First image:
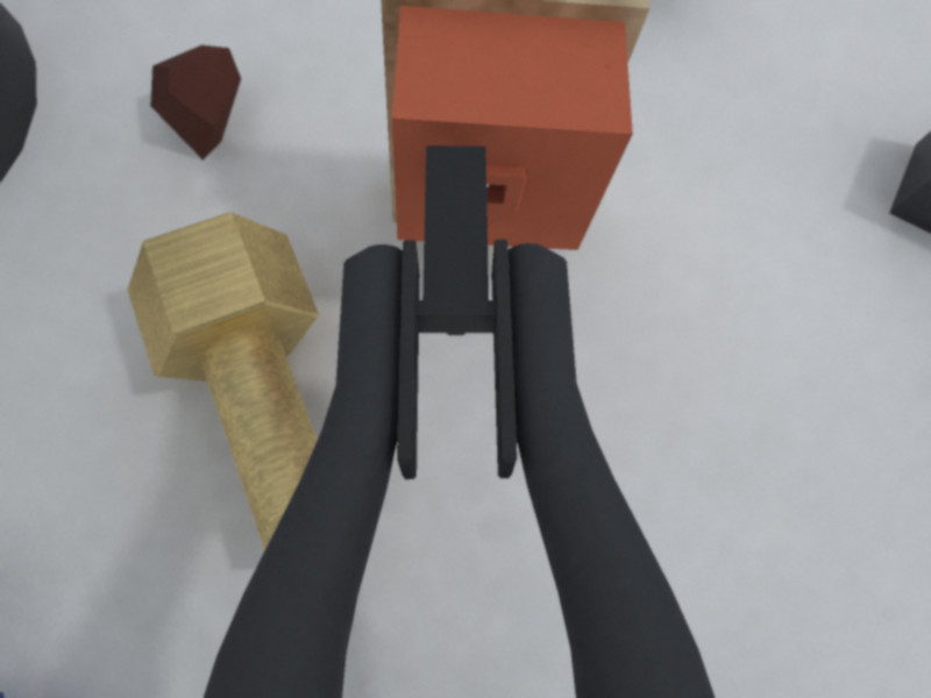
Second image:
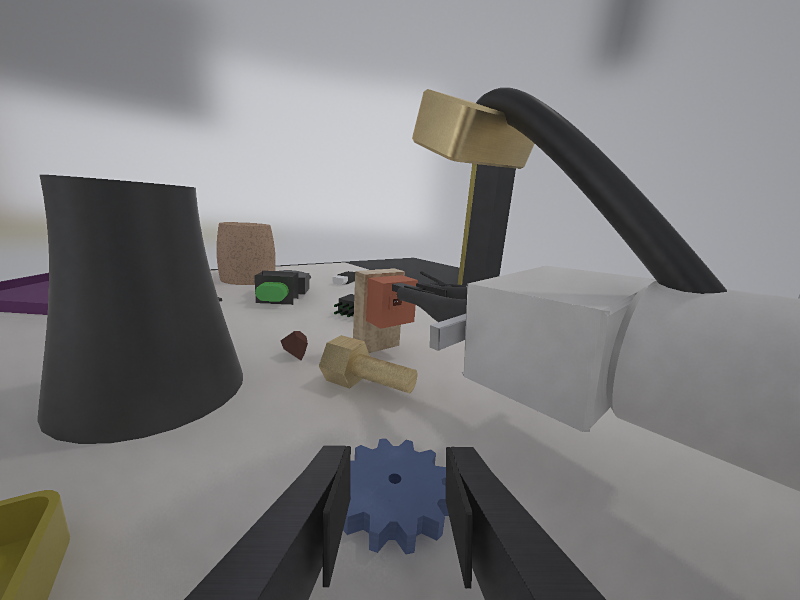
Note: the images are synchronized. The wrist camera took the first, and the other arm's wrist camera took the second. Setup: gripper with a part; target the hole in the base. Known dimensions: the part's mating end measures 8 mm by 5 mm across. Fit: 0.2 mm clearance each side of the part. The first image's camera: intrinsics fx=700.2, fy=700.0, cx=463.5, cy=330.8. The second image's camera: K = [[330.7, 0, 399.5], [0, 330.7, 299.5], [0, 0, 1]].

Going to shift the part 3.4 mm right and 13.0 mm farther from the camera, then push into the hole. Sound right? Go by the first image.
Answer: No. Tilt the part's back end 2.5 degrees farther from the camera, pivoting on its tip. Turn it 3.5 degrees clockwise, as seen from its back end. Then make that move, and guide it straight in.

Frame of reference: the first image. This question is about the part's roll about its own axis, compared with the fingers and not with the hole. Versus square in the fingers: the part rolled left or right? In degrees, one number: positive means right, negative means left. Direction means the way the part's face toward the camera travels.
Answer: 0.0
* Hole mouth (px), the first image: [478, 193]
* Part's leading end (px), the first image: [456, 156]
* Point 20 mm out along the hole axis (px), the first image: [475, 311]
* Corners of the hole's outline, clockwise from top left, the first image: [452, 182], [507, 185], [503, 204], [450, 200]
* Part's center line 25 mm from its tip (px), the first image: [455, 322]
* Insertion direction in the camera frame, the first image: [0.03, -0.93, 0.36]
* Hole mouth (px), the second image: [397, 302]
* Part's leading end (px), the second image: [396, 286]
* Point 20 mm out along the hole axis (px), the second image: [414, 309]
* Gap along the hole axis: 2.4 mm
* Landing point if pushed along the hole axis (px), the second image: [394, 285]
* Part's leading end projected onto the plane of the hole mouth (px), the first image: [456, 141]

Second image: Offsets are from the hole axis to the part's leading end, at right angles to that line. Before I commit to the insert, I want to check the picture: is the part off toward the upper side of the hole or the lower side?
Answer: It's off toward the upper side in the picture.
